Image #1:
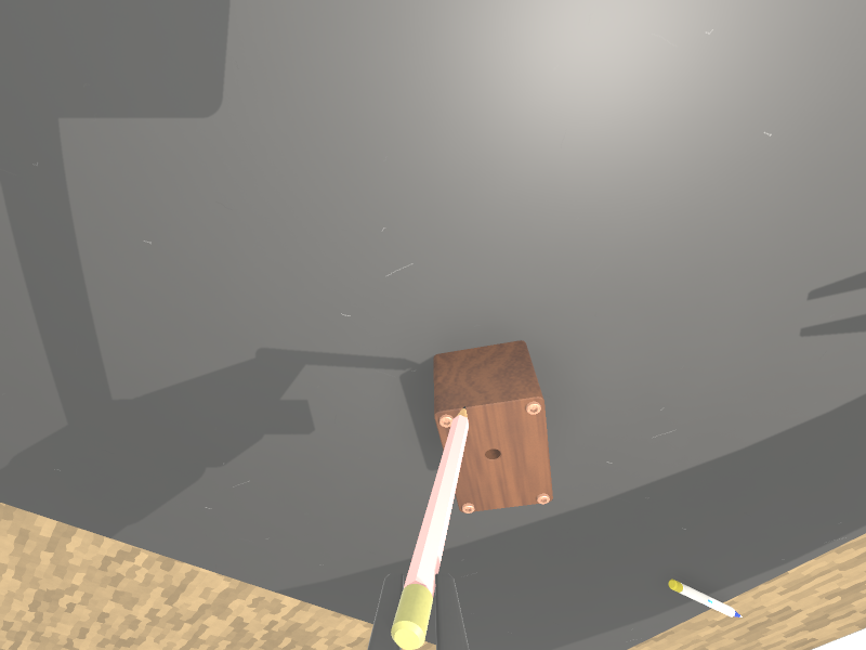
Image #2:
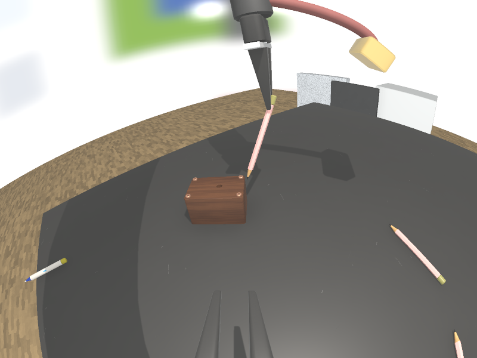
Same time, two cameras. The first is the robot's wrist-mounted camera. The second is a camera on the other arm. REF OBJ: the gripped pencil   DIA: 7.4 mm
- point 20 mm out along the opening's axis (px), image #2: [217, 173]
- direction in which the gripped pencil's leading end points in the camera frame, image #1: [0.18, -0.22, 0.96]
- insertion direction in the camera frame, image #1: [0.00, -0.53, 0.85]
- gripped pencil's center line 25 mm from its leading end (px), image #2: [252, 163]
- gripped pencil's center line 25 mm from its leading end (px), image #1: [458, 431]
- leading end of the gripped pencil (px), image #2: [246, 179]
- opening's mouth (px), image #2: [219, 185]
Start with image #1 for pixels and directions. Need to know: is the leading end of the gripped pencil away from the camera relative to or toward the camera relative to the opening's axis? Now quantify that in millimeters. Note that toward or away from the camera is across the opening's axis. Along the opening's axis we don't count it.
toward, 38 mm
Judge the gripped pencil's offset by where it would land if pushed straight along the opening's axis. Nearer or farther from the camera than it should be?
nearer
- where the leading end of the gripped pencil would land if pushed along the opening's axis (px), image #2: [247, 181]
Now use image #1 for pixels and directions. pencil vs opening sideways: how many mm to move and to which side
11 mm, right
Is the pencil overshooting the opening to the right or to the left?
left
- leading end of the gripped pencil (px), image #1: [464, 406]
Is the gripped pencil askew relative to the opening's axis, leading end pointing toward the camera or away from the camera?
away
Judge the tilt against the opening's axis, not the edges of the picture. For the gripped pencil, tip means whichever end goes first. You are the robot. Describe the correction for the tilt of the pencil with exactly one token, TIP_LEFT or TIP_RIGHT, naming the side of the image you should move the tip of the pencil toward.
TIP_LEFT
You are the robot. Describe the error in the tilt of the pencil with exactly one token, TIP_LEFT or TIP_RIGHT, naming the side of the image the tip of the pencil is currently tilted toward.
TIP_RIGHT
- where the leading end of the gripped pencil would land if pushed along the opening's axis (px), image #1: [464, 402]
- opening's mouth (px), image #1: [492, 455]
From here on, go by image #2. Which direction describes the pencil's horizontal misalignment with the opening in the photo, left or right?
Right
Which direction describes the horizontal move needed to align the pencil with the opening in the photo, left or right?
Left
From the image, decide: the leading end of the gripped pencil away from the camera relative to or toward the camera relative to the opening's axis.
away
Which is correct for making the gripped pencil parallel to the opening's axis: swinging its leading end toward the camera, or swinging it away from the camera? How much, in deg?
away, 3.3°
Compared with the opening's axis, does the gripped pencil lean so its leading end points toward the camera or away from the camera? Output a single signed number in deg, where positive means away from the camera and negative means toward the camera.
-3.3
